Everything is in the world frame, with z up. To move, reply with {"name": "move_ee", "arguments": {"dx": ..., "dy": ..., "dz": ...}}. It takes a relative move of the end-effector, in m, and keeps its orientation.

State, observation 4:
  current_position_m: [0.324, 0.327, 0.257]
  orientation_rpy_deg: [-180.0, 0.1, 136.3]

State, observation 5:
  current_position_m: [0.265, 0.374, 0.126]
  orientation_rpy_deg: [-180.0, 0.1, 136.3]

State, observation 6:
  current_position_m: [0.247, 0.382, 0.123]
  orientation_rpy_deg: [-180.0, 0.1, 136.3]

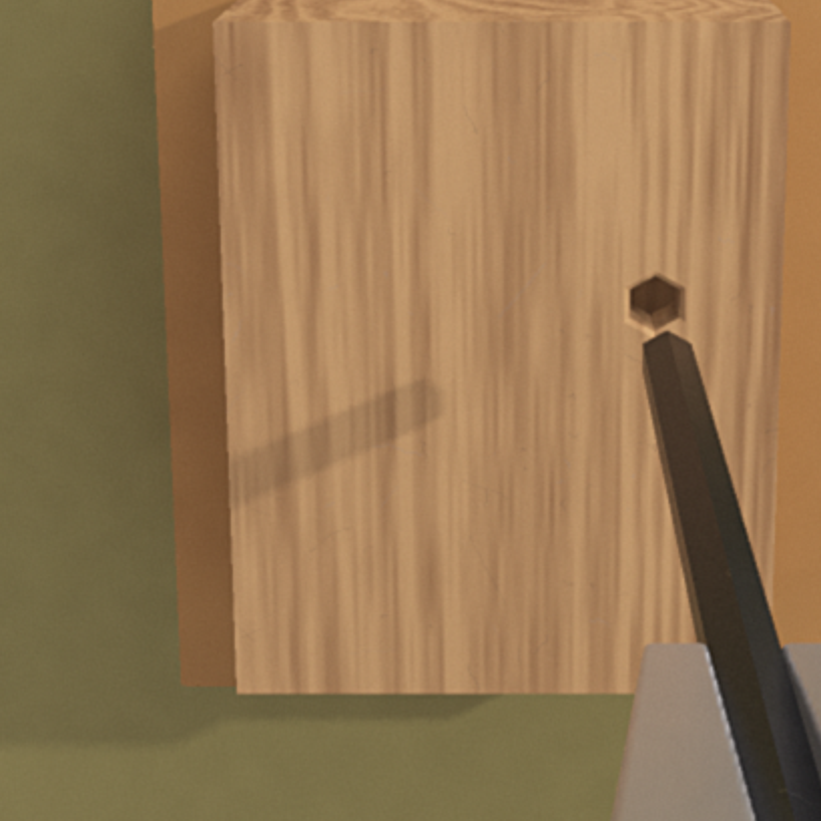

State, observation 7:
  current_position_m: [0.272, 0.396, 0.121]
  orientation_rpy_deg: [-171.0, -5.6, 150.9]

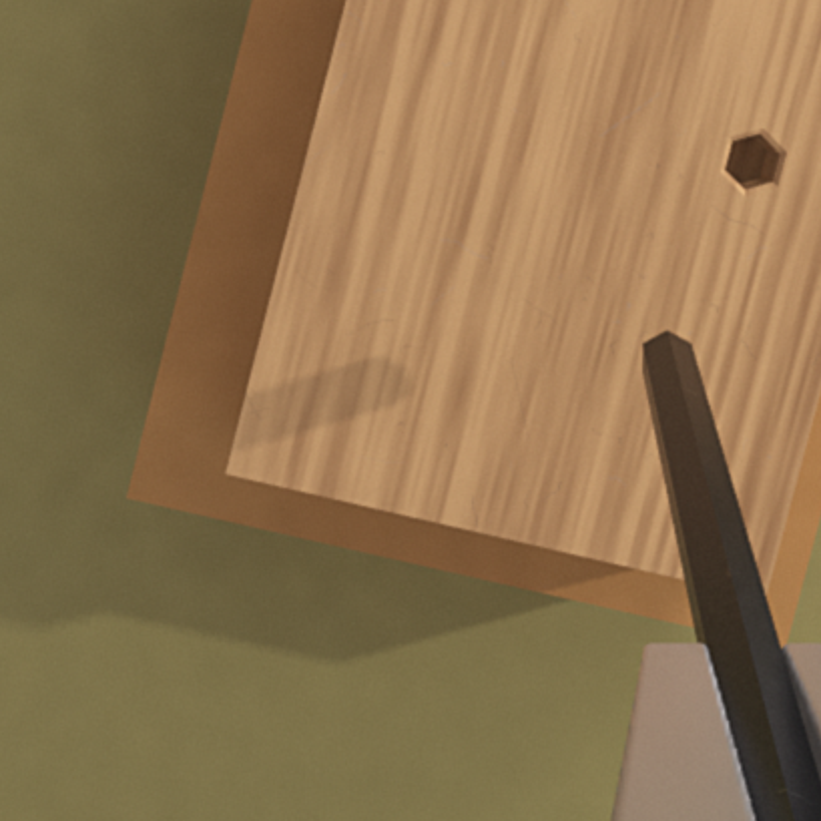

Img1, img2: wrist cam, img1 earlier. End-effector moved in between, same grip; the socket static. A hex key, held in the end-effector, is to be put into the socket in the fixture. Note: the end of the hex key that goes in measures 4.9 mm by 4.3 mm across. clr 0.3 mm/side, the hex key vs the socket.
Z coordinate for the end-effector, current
0.121 m

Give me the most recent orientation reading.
[-171.0, -5.6, 150.9]
